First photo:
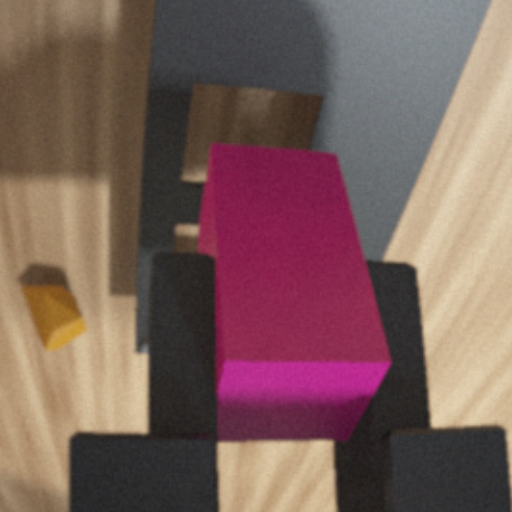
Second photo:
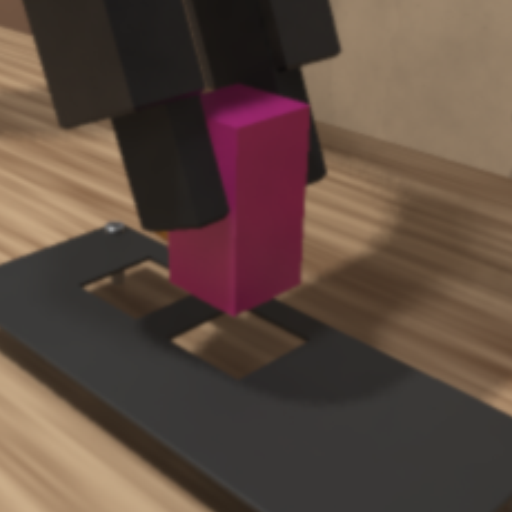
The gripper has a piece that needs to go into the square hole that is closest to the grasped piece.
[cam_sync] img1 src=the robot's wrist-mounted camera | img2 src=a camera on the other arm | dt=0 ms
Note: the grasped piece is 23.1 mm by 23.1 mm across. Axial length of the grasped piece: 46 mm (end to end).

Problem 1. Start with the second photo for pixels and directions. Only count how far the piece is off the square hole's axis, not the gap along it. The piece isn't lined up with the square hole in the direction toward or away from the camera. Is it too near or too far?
Too near
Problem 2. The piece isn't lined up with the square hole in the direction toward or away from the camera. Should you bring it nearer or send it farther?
Farther
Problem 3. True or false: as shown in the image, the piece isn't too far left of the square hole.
False
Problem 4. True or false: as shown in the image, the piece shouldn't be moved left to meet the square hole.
True
